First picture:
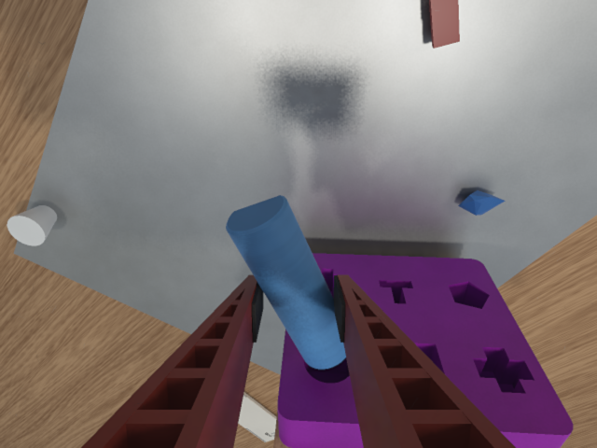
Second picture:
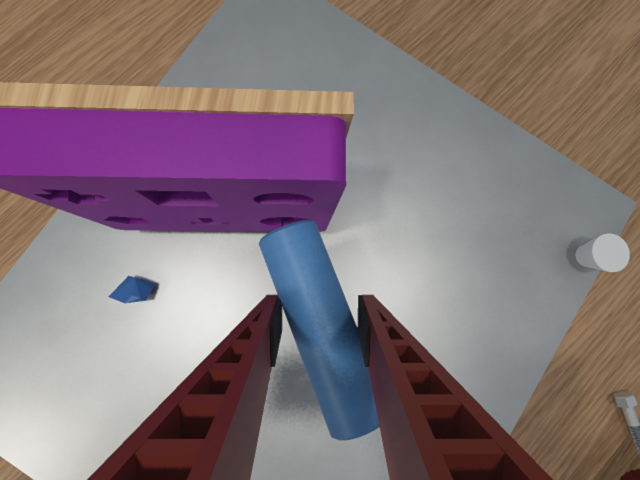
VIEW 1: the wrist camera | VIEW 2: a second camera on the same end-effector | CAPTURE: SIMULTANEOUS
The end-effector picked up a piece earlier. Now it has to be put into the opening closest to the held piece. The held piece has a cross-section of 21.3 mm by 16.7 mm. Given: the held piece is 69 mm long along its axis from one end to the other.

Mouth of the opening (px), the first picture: x=328, y=360
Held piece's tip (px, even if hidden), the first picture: x=327, y=347
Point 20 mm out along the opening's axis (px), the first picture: x=331, y=328
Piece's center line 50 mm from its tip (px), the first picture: x=279, y=257
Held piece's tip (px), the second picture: x=286, y=230
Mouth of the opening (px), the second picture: x=283, y=200
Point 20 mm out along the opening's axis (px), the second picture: x=283, y=255
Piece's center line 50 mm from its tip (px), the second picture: x=339, y=368
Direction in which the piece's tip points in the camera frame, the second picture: [-0.37, -0.92, 0.12]
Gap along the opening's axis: 11 mm
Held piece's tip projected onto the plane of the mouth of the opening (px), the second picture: x=286, y=199
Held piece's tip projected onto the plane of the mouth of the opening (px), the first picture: x=326, y=364
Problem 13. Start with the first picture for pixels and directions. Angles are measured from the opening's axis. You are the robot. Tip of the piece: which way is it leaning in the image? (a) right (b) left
a
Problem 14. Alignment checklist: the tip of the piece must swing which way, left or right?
left
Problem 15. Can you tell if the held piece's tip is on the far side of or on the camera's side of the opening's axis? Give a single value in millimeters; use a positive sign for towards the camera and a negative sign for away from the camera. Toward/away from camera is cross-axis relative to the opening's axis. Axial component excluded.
2
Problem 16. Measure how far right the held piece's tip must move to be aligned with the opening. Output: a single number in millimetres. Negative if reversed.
1
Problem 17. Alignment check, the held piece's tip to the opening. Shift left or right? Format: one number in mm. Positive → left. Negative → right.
-1
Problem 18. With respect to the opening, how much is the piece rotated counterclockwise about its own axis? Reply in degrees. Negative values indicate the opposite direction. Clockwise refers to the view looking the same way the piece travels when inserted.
3
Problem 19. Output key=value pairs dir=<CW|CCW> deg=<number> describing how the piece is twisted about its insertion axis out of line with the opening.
dir=CCW deg=3
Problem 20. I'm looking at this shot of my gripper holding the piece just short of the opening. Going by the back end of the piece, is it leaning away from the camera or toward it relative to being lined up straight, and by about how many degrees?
Toward the camera, 3°
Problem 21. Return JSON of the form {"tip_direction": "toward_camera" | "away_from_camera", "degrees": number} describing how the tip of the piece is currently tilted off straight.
{"tip_direction": "away_from_camera", "degrees": 3}
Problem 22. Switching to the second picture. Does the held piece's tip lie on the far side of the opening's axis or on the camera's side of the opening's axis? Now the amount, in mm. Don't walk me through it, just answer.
Camera's side, 2 mm
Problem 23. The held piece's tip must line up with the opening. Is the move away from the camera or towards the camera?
Away
